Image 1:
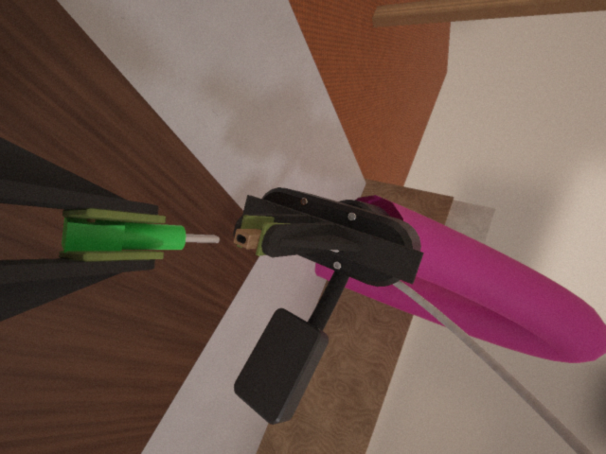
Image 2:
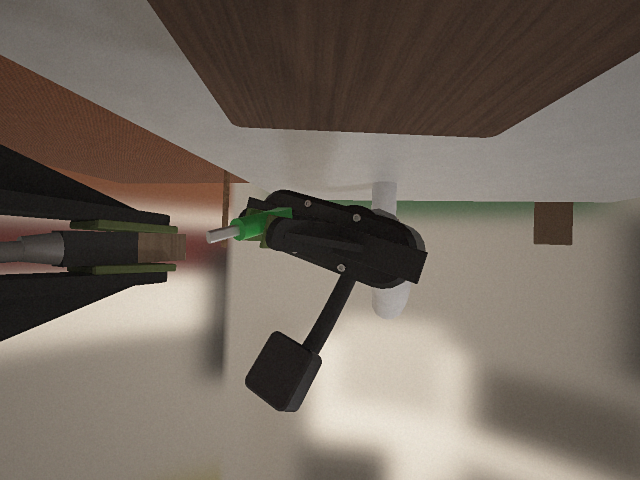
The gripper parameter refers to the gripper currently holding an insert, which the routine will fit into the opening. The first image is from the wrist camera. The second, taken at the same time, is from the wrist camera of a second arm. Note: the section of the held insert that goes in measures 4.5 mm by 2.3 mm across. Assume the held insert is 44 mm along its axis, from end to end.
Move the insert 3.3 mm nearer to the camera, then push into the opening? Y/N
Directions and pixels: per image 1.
No. Tilt the insert's back end 4 degrees toward the bottom of the picture and 13 degrees nearer to the camera, pivoting on its leading end. Roll it 4 degrees clockwise, as seen from its back end. Then make that move, and slide it straight in.

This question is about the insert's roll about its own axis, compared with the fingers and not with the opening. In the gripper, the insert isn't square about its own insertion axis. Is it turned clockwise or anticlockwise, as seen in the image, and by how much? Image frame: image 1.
clockwise, 14°
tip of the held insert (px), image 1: (216, 239)
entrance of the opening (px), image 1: (241, 238)
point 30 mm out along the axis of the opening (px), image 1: (173, 241)
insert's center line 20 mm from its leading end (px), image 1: (160, 237)
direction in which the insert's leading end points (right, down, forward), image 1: [0.70, 0.06, 0.72]
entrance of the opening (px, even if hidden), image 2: (180, 246)
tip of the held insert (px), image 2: (208, 237)
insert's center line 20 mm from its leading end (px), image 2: (249, 226)
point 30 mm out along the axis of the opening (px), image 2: (248, 246)
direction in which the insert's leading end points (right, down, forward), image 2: [-0.49, 0.22, -0.84]
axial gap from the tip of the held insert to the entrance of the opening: 9.7 mm
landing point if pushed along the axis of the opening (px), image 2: (182, 236)
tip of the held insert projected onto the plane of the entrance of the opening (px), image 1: (235, 238)

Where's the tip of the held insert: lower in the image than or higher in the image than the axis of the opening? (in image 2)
higher
